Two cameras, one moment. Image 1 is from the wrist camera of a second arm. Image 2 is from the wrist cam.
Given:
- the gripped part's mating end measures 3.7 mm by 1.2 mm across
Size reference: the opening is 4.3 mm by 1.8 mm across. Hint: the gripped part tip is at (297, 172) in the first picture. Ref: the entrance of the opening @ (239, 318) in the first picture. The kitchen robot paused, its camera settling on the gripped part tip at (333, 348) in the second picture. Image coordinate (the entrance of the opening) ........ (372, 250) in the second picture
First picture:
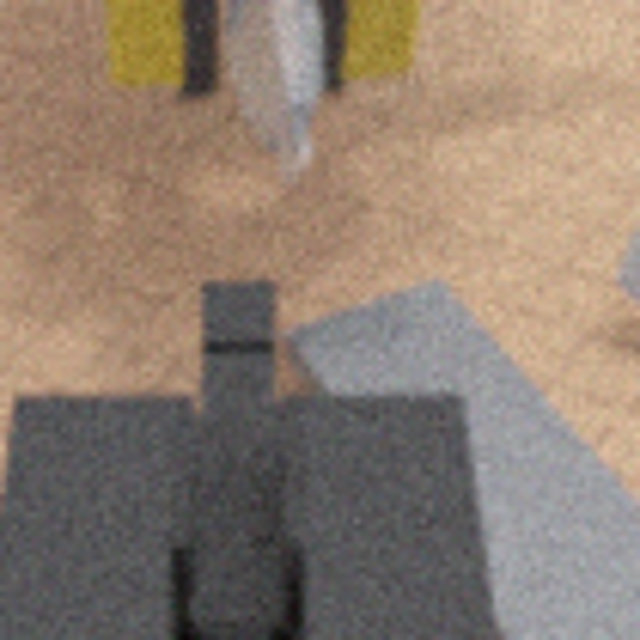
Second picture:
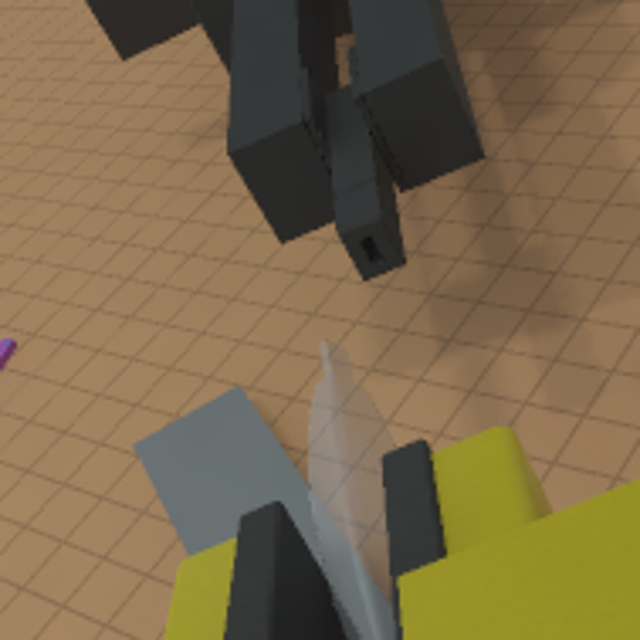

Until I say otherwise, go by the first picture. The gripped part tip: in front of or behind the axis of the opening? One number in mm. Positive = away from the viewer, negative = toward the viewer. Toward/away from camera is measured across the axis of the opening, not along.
-2.0

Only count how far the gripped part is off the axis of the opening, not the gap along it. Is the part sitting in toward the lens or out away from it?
in

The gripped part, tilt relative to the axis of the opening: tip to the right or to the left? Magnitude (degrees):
4° right

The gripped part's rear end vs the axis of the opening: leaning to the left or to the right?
Left

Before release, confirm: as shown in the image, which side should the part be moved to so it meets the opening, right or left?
Left

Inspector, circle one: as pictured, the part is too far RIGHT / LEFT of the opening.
Right

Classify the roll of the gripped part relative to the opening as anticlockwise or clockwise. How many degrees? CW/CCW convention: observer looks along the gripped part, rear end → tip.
Hard to tell from this view: somewhere between 19° anticlockwise and 53° anticlockwise. A closer look or another angle would help.

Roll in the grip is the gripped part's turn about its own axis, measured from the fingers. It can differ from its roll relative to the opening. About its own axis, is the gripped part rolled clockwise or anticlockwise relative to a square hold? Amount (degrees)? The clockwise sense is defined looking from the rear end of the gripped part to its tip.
Hard to tell from this view: probably between 5° anticlockwise and 39° anticlockwise. A closer look or another angle would help.

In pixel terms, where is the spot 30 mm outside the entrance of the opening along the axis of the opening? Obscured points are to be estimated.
(239, 140)

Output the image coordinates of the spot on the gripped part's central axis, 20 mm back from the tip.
(279, 72)

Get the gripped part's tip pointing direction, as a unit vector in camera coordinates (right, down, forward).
[0.08, 0.66, -0.75]

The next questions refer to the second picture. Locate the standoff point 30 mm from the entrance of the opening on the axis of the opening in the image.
(389, 391)

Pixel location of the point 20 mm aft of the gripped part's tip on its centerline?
(355, 456)

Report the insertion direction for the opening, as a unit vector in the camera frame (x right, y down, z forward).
[-0.05, -0.65, 0.76]

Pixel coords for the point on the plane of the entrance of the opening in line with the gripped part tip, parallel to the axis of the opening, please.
(327, 254)

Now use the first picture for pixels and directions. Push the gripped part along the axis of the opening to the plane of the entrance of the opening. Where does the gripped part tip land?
(303, 299)

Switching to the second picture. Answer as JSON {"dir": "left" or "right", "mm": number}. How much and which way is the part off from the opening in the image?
{"dir": "left", "mm": 6.1}

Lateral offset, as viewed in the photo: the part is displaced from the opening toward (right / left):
Left
